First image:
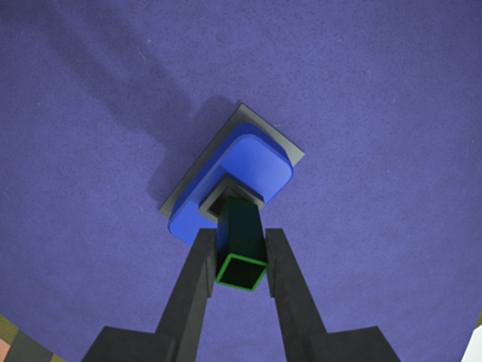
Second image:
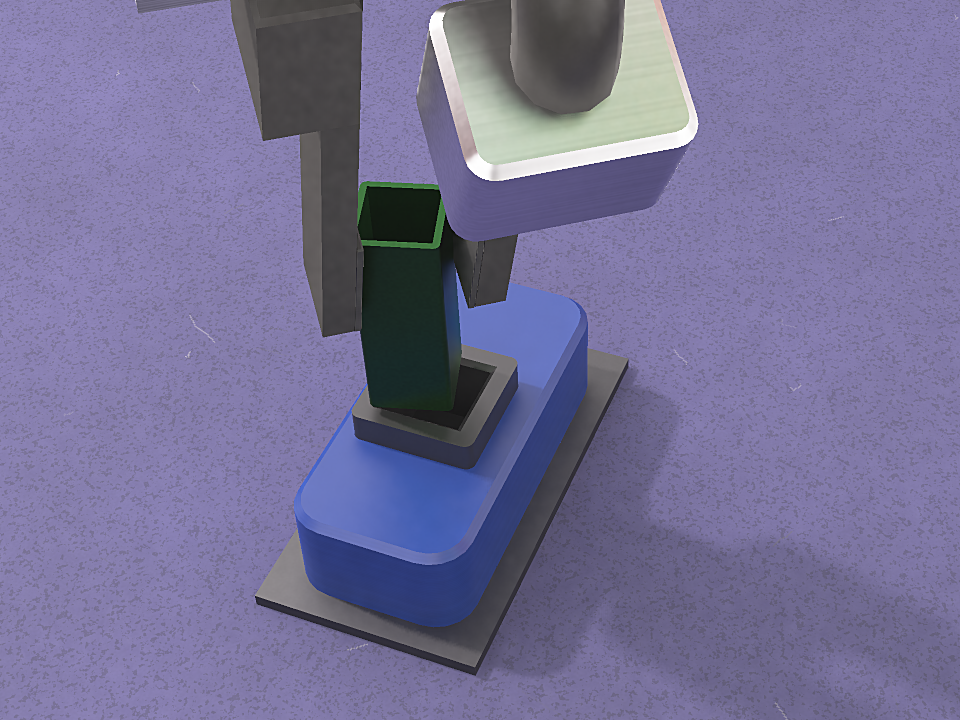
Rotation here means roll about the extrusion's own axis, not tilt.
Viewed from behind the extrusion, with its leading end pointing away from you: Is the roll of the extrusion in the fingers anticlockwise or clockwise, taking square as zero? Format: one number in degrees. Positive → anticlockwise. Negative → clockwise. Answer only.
-22

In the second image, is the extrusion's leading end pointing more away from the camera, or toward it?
Away

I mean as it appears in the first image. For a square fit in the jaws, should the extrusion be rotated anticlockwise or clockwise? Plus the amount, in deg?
Anticlockwise, 22 degrees

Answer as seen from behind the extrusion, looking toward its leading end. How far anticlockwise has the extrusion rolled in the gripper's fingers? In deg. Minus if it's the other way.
-22
